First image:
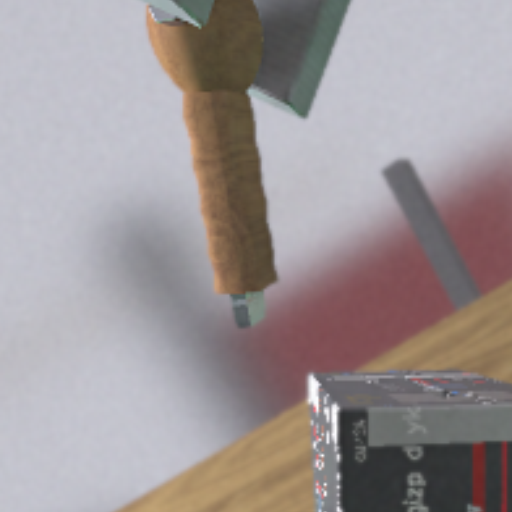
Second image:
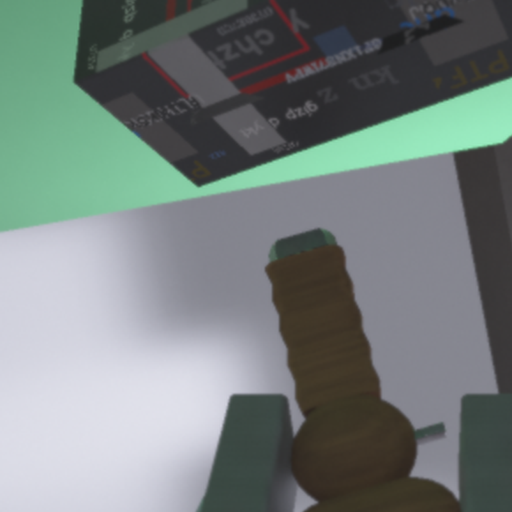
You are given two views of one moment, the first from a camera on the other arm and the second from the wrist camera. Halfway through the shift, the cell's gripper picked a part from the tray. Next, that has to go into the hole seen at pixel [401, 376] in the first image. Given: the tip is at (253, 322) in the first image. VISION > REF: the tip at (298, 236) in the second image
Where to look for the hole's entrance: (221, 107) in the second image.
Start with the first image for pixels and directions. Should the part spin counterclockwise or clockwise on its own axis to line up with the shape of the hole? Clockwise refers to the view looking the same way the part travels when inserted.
counterclockwise
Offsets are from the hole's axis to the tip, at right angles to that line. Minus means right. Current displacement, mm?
24.9 mm
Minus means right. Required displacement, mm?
-24.9 mm
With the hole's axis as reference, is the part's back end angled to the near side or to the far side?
near side
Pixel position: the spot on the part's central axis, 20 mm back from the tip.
(232, 192)
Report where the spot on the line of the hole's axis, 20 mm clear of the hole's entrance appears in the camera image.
(399, 256)
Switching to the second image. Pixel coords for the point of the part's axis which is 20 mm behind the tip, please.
(323, 334)
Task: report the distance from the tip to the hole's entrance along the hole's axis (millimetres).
9.5
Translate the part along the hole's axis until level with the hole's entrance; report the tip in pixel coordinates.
(297, 192)
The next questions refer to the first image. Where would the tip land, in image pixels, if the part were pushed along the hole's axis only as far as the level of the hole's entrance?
(257, 379)
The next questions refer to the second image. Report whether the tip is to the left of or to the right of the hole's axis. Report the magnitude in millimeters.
12.6 mm right
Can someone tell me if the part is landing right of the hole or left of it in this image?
It's landing right of it.
